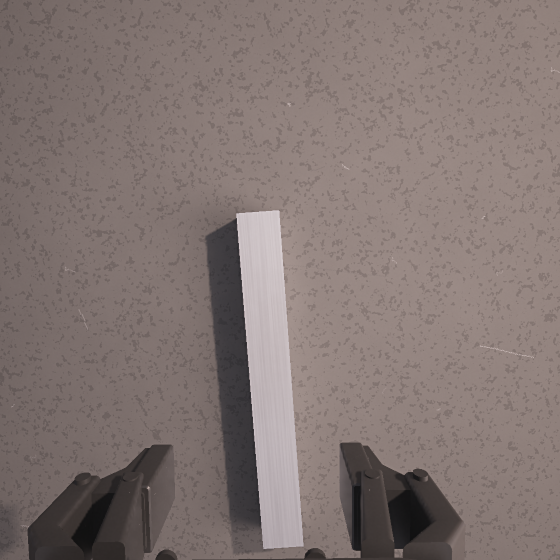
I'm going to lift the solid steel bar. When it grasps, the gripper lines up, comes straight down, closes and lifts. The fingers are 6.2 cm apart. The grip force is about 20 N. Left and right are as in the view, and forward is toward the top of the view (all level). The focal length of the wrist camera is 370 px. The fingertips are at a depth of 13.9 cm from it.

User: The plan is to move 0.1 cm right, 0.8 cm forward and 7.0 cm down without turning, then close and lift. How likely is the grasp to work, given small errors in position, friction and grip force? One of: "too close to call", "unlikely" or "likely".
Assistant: too close to call
